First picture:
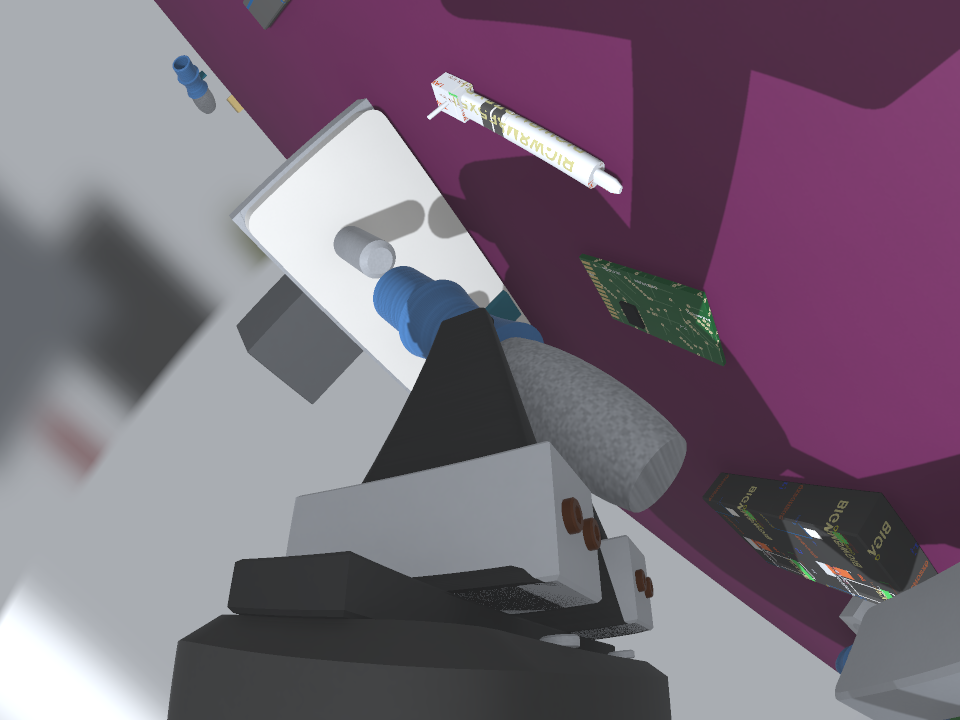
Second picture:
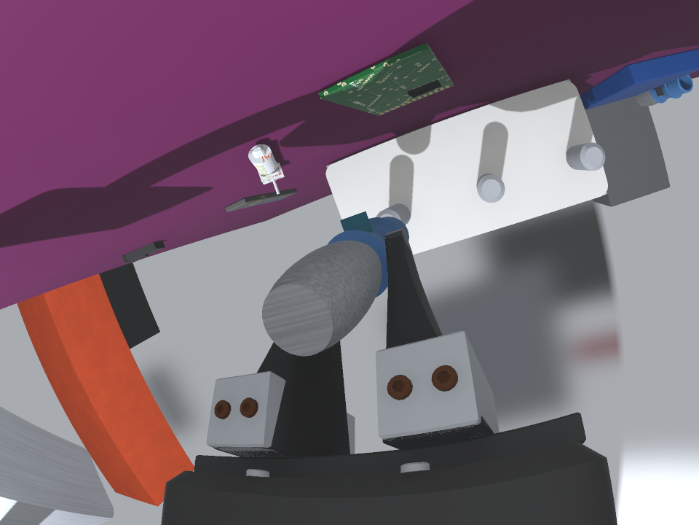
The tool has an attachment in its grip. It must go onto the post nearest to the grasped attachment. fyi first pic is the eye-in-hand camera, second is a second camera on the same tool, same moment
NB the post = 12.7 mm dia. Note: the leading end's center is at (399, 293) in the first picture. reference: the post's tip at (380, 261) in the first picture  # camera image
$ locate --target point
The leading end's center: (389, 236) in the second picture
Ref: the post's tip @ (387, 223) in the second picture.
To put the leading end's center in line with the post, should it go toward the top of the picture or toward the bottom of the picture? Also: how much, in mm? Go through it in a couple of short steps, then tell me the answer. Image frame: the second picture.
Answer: Leading end at (389, 236), post at (387, 223)
Gap along the axis ≈ 17.1 mm
Pushed straight on, it lands at (397, 229)
Its miss has a component of 6.0 px toward the bottom of the picture
Scale that way ≈ 2.11 px/mm
Offset = 6.0 / 2.11 = 2.8 mm
So: 2.8 mm up

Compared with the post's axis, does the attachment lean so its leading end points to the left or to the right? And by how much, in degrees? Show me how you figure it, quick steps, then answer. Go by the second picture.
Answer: Leading end at (389, 236)
50 mm back along its center line: (357, 265)
If it were straight, that would be at (351, 267)
The difference has a component of 5.7 px to the right
At about 3.22 px/mm, that's 5.7 / 3.22 = 1.8 mm
Its back end leans asin(1.8 / 50) = 2° that way, so its leading end points to the left
So: 2° left

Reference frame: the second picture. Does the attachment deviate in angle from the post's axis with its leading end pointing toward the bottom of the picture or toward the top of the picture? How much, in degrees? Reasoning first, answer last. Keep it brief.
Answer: Leading end at (389, 236)
50 mm back along its center line: (357, 265)
If it were straight, that would be at (351, 267)
The difference has a component of 2.6 px toward the top of the picture
At about 3.25 px/mm, that's 2.6 / 3.25 = 0.8 mm
Its back end leans asin(0.8 / 50) = 1° that way, so its leading end points toward the bottom of the picture
So: 1° down

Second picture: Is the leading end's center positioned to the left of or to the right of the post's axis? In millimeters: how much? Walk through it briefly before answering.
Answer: Leading end at (389, 236), post at (387, 223)
Gap along the axis ≈ 17.1 mm
Pushed straight on, it lands at (397, 229)
Its miss has a component of 10.5 px to the right
Scale that way ≈ 2.09 px/mm
Offset = 10.5 / 2.09 = 5.0 mm
So: 5.0 mm right
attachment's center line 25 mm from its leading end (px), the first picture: (443, 324)
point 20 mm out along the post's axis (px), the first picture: (407, 277)
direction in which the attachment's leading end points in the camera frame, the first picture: [-0.58, -0.40, 0.71]
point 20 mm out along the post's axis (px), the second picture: (376, 230)
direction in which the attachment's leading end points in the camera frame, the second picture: [0.28, -0.22, 0.93]
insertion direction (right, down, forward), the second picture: [0.32, -0.23, 0.92]
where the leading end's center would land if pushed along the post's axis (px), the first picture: (377, 278)
